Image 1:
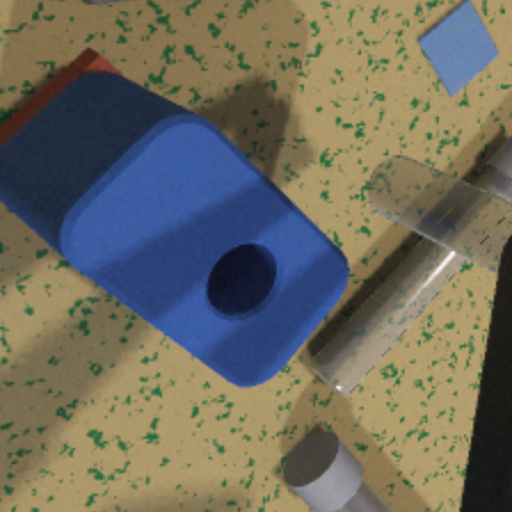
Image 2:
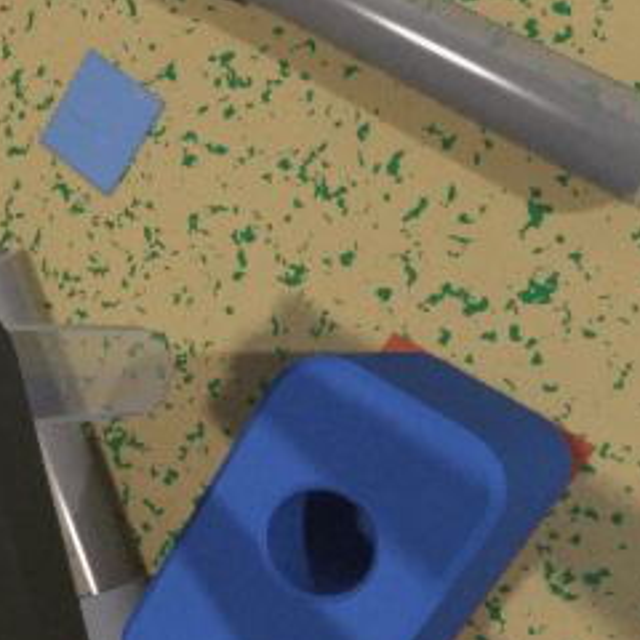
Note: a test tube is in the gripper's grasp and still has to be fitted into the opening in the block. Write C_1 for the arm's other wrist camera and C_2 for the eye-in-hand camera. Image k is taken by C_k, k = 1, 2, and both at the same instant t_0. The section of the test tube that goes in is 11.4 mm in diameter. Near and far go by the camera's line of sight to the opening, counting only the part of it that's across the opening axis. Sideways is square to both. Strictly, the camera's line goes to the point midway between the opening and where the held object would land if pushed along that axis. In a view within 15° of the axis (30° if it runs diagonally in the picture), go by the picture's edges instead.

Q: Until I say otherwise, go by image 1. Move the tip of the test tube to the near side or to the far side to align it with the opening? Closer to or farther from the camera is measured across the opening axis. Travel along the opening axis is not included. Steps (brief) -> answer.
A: Image 1: leading end at (391, 184), opening at (245, 280)
Image 2: leading end at (134, 370), opening at (316, 543)
Let g be the gap along the axis, d the offset away from image 1's camera, and s the offset downward in image 1
s ≈ -26.7 mm
In image 1 it looks 10.0 mm out along the axis: 0.58 g + 0.8 d + 0.1 s = 10.0
In image 2 it looks 11.4 mm out along the axis: 0.38 g - 0.66 d - 0.65 s = 11.4
Solving: g = 5.2 mm, d = 12.0 mm
So: Near side
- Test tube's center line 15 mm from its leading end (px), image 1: (441, 207)
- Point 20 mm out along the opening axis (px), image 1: (306, 323)
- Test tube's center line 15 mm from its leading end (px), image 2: (70, 373)
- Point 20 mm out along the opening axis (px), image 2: (245, 569)
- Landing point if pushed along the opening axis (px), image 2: (153, 369)
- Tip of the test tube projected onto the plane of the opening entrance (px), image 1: (375, 176)
